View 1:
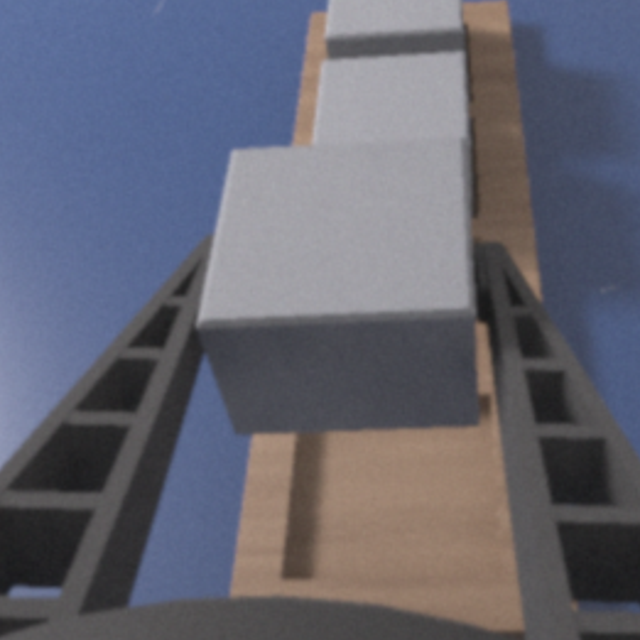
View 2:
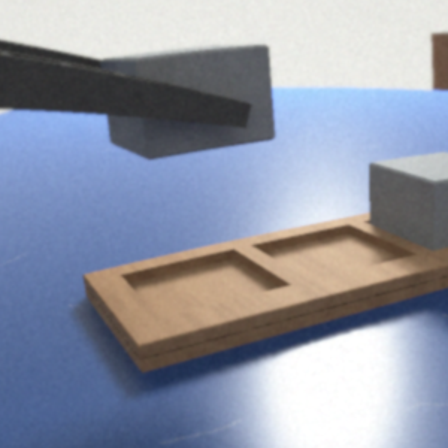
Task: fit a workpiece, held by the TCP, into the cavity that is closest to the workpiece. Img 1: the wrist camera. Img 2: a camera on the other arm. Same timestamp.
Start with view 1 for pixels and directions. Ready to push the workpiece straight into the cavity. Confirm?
Yes. It's lined up and straight, so slide it straight in.
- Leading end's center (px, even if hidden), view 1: (361, 339)
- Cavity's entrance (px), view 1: (392, 480)
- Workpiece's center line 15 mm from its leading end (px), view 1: (352, 283)
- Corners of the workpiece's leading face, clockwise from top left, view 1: (267, 267), (466, 257), (473, 425), (242, 433)
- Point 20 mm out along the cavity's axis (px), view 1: (383, 427)
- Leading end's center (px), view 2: (188, 141)
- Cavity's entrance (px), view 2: (201, 279)
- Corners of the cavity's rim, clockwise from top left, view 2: (120, 275), (233, 248), (292, 285), (160, 318)
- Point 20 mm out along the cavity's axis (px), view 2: (195, 222)
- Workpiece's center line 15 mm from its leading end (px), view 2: (184, 95)
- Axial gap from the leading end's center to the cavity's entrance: 4.65 cm
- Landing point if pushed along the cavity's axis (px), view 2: (202, 277)
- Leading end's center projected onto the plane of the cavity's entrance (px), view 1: (385, 476)
